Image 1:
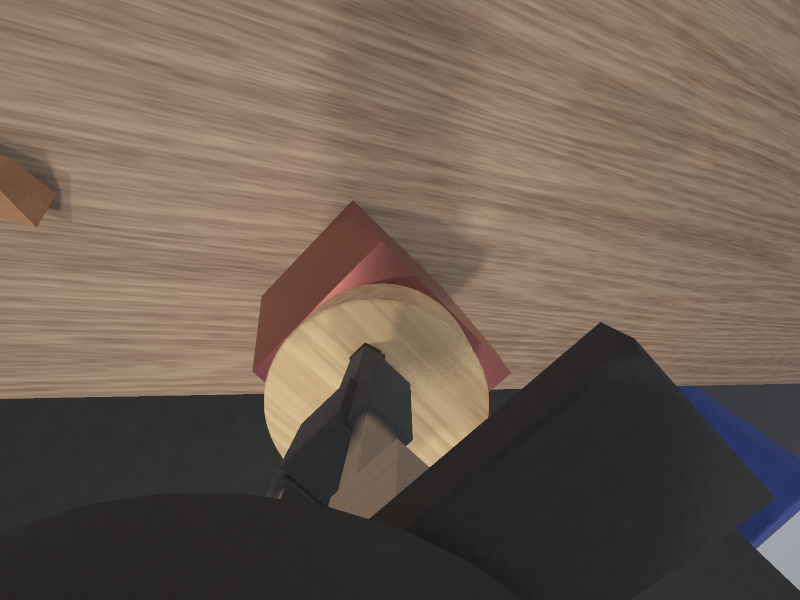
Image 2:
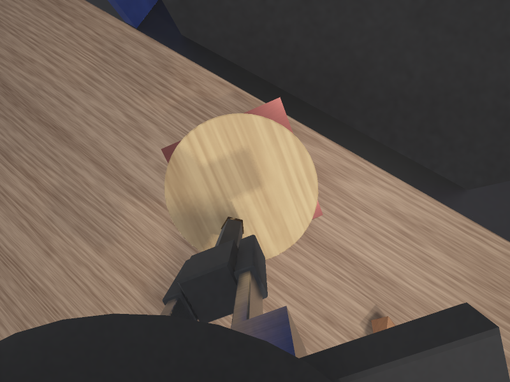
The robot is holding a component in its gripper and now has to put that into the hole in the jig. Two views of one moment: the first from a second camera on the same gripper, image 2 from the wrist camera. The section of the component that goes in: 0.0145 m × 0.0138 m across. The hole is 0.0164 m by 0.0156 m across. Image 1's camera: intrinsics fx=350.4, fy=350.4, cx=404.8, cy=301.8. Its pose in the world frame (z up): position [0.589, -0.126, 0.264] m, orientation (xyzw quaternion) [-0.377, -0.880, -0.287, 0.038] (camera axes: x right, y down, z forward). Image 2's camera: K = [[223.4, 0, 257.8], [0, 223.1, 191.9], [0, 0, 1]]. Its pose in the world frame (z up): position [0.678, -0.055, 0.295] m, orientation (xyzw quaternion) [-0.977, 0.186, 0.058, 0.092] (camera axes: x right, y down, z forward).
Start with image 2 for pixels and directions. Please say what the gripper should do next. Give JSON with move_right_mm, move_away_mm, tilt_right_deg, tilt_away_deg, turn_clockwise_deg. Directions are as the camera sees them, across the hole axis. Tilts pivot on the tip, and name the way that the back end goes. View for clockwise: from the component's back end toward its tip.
{"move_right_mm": 0.0, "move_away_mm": 0.0, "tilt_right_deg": 0, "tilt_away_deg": 0, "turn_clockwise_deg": 0}
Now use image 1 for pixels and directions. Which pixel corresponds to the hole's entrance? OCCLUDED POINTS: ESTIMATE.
x=368, y=360
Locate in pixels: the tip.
x=367, y=361
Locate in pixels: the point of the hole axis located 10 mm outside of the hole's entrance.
x=365, y=370
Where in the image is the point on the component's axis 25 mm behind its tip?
x=361, y=387
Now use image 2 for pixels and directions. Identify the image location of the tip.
x=233, y=228
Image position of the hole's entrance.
x=233, y=227
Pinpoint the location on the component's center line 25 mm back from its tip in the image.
x=228, y=244
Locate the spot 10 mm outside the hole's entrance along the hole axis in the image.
x=231, y=233
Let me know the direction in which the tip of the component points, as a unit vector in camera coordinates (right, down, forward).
[-0.01, -0.22, 0.98]
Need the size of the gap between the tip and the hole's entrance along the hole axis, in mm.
1.1 mm
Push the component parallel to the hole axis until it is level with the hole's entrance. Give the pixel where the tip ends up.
x=233, y=227
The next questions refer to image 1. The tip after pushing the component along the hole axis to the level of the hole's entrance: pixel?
x=368, y=360
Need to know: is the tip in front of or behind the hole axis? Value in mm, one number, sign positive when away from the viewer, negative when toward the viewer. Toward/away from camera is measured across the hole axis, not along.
0.0
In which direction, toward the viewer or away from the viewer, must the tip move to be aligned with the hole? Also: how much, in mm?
0.0 mm
